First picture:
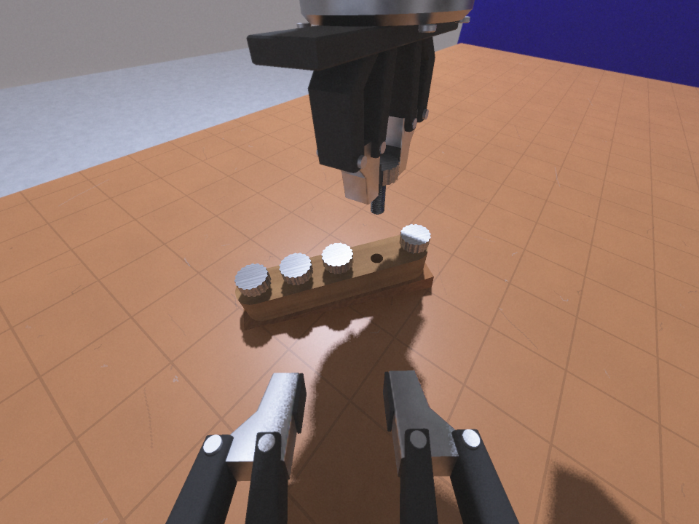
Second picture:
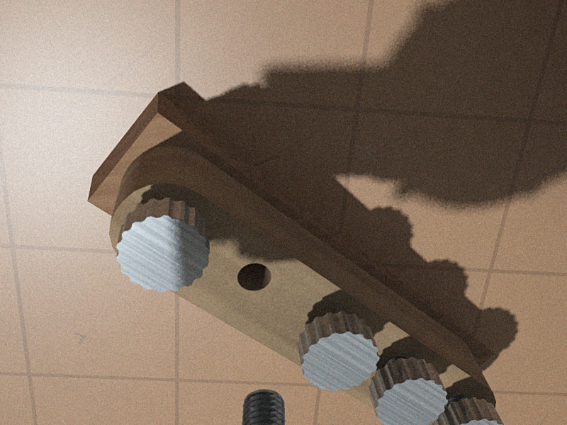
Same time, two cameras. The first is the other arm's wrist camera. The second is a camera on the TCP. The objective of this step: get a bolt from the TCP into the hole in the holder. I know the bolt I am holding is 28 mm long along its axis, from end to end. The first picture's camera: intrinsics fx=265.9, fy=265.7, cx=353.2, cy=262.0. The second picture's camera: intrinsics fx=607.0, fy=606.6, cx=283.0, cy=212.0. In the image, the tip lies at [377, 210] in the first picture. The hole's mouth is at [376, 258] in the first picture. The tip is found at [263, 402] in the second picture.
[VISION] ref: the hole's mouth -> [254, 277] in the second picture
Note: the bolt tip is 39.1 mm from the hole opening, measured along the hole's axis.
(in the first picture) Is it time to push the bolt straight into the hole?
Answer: Not yet. Swing the bolt's back end 6° toward the viewer, pivoting on its tip. Shift the bolt 1 mm toward the viewer. Then slide it straight in.
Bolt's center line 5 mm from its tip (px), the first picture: [377, 203]
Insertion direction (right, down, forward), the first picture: [0.05, 0.64, 0.77]
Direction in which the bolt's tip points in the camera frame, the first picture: [0.03, 0.71, 0.71]
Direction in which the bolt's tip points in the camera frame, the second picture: [-0.02, -0.52, 0.85]
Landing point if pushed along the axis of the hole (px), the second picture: [250, 280]
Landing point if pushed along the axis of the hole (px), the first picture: [376, 256]
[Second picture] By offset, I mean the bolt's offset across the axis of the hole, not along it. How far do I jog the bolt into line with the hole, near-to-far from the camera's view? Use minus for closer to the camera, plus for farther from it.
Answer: -1 mm
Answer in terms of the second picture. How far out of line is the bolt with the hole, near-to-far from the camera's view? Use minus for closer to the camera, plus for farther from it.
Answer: +1 mm
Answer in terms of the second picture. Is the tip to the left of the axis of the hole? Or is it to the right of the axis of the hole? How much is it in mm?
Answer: 1 mm left
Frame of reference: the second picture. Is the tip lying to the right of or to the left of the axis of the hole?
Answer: Left
